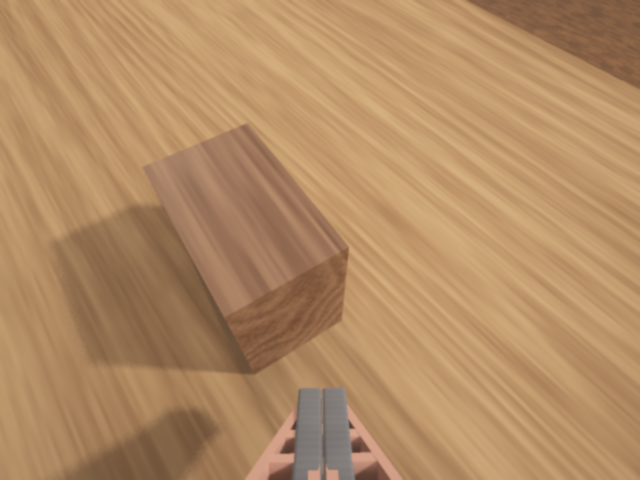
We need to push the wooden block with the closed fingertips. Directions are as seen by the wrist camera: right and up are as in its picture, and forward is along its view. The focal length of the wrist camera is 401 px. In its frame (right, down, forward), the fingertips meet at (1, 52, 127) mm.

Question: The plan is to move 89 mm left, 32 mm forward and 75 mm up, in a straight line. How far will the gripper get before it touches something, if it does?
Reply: About 30 mm

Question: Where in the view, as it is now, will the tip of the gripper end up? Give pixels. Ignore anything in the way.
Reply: (97, 181)

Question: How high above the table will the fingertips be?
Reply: 63 mm

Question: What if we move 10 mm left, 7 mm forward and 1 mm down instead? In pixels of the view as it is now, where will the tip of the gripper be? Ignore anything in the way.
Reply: (291, 398)

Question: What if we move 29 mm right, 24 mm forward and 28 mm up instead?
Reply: (398, 302)
